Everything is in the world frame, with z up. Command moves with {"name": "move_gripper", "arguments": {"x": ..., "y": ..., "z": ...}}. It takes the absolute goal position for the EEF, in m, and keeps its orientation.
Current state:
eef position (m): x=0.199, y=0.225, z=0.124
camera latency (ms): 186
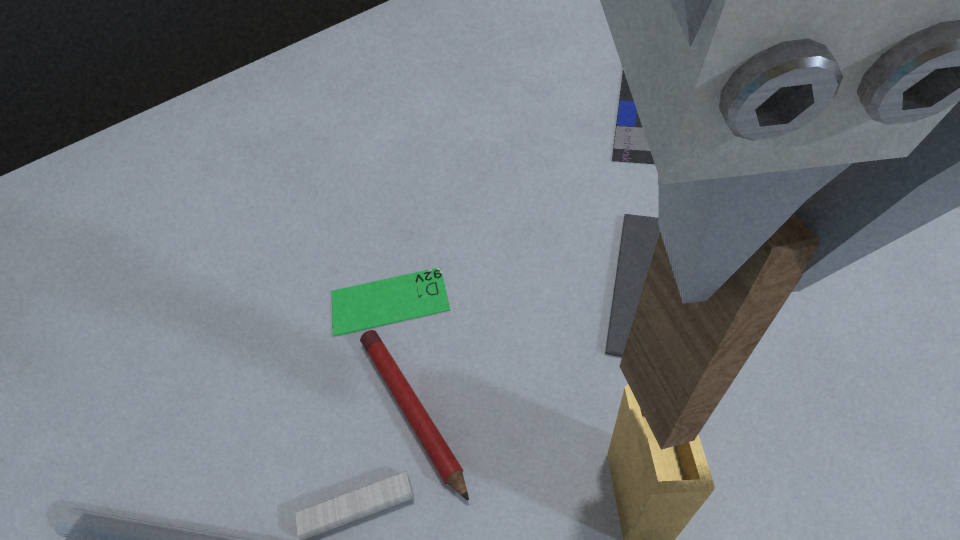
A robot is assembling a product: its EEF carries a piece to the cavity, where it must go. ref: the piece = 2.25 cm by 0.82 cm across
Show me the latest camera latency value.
186 ms

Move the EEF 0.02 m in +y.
{"name": "move_gripper", "arguments": {"x": 0.199, "y": 0.245, "z": 0.124}}
